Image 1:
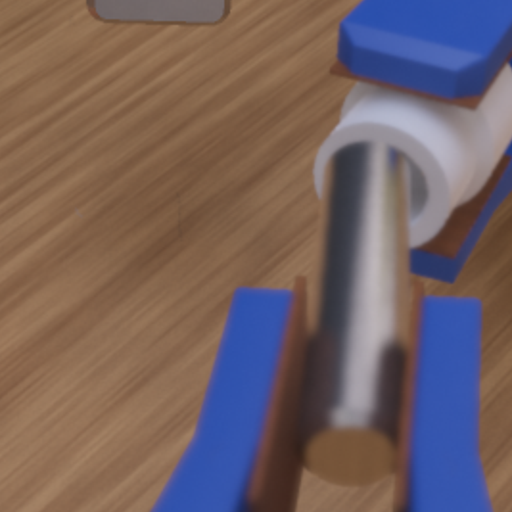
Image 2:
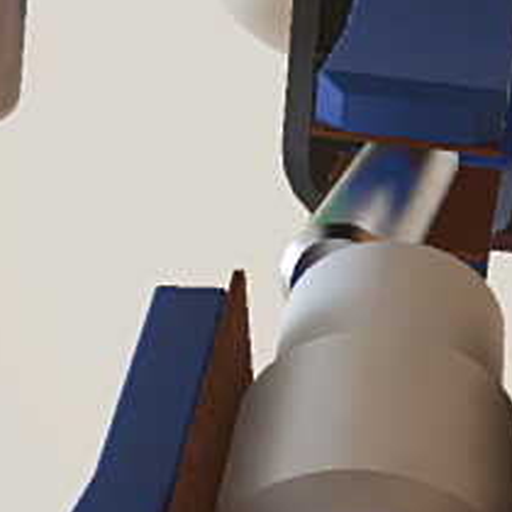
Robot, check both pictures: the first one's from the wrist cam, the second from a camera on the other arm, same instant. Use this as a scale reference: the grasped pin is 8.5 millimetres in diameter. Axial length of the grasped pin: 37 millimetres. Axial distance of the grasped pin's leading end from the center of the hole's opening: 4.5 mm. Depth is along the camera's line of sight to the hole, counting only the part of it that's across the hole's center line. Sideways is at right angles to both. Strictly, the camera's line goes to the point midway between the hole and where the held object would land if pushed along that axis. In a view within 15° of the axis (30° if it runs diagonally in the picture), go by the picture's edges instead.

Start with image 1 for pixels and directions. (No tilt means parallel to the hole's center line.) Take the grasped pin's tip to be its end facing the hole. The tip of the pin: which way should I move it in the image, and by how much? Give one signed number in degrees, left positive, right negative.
-19°
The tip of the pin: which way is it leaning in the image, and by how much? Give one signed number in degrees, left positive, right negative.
19°
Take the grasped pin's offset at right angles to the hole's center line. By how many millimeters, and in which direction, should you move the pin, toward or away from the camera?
4 mm away from the camera
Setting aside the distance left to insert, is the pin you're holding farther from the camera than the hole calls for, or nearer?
Nearer
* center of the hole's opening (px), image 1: (380, 187)
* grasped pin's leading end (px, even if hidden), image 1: (367, 171)
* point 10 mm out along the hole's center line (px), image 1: (344, 236)
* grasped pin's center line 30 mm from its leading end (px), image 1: (354, 391)
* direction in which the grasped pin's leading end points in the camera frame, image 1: [-0.02, -0.58, 0.82]
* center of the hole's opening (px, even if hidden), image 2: (394, 329)
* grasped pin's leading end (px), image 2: (337, 284)
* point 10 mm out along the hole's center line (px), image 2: (405, 241)
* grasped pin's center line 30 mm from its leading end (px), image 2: (402, 176)
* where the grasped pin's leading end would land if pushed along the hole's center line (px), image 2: (330, 325)
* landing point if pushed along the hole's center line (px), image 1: (383, 150)
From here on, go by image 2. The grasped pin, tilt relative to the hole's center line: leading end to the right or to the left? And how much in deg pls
left, 7°
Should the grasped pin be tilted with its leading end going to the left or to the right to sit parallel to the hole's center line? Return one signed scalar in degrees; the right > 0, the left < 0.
7
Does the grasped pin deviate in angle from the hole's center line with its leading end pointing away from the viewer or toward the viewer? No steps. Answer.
toward
